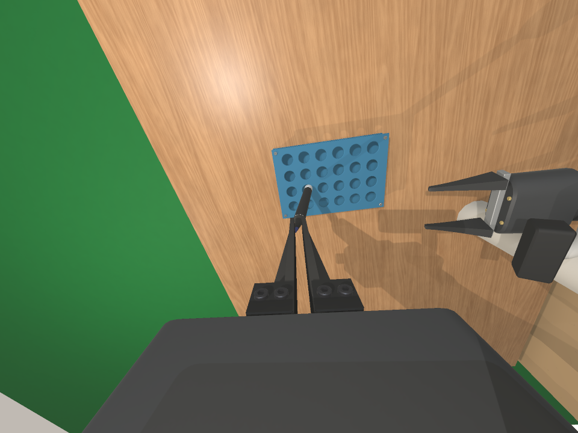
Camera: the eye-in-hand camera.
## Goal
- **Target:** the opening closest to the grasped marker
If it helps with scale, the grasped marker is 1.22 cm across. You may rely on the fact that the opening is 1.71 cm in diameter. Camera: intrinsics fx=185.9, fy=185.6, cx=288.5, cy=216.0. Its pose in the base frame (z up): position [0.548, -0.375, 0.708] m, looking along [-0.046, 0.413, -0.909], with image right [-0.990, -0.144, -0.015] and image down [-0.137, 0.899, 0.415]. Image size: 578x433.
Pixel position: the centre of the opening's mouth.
(307, 189)
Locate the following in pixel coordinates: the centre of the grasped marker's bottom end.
(308, 188)
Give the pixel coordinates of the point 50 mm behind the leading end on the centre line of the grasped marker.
(305, 199)
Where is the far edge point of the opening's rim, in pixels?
(308, 194)
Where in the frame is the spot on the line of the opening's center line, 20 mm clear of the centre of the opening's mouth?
(308, 193)
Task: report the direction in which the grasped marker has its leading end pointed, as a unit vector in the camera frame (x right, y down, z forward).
[0.18, -0.43, 0.88]
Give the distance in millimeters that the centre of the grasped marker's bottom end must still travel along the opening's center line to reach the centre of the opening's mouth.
Hard to tell at this size: roughly 4 to 36 mm. A closer look would settle it.
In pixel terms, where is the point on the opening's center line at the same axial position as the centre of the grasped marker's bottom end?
(308, 192)
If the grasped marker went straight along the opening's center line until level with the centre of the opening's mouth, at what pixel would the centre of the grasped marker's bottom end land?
(307, 185)
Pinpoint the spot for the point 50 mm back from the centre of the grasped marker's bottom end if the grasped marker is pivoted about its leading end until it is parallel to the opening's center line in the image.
(311, 198)
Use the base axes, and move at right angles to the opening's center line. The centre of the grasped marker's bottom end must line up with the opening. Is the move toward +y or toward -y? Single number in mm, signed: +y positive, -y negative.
6.7
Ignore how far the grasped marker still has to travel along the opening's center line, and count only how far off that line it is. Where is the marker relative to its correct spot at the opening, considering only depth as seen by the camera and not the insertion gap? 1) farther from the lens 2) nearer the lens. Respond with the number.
2
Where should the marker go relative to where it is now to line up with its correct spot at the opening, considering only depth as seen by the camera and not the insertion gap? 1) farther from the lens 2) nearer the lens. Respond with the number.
1
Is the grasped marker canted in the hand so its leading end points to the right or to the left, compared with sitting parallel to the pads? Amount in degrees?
Right, 10 deg
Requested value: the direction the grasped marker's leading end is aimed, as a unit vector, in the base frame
[-0.16, -0.05, -0.99]
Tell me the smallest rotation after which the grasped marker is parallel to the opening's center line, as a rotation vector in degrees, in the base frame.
[3, -9, 0]
